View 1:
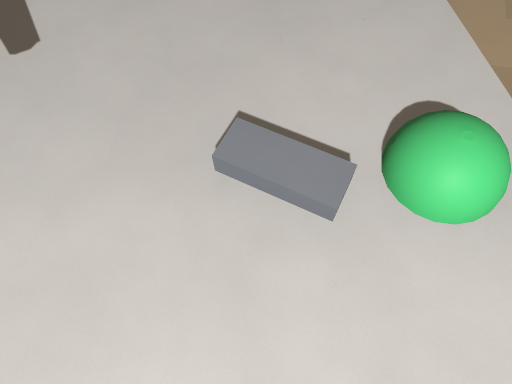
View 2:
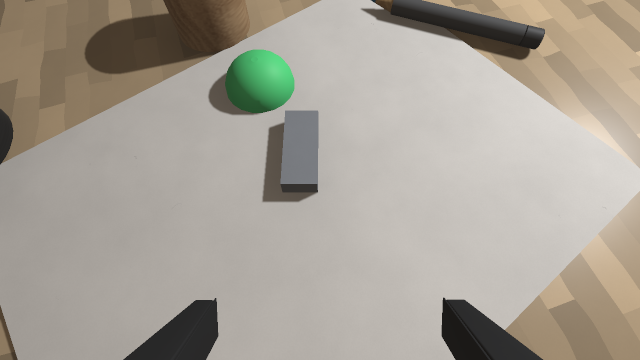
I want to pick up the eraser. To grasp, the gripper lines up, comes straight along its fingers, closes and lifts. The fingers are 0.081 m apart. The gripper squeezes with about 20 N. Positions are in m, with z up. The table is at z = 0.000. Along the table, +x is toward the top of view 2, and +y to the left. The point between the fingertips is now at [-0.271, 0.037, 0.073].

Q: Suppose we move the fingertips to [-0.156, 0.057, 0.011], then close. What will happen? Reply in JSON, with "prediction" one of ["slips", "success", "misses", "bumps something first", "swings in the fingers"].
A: {"prediction": "success"}

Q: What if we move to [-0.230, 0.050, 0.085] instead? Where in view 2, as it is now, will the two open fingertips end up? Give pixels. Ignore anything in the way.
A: [188, 199] and [398, 198]

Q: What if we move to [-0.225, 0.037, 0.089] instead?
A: [222, 183] and [434, 181]
